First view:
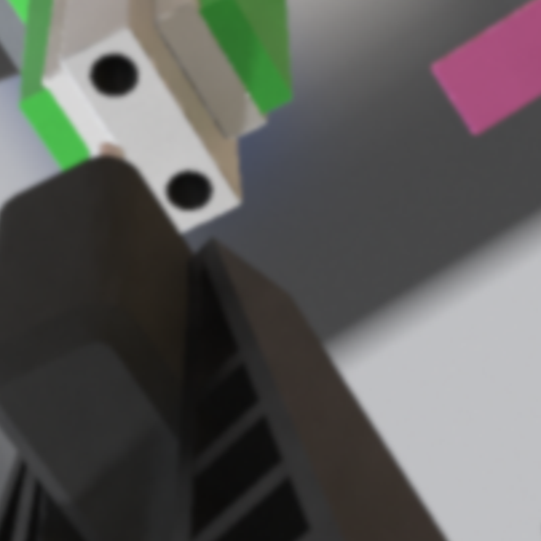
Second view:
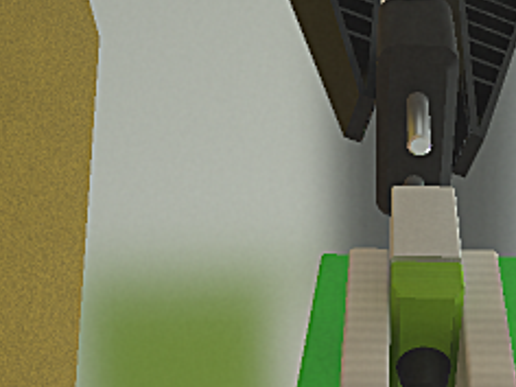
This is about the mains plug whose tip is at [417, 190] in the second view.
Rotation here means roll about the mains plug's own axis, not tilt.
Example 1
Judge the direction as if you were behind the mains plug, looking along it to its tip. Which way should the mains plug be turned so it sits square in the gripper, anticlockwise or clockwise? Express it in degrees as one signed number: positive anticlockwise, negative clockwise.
20
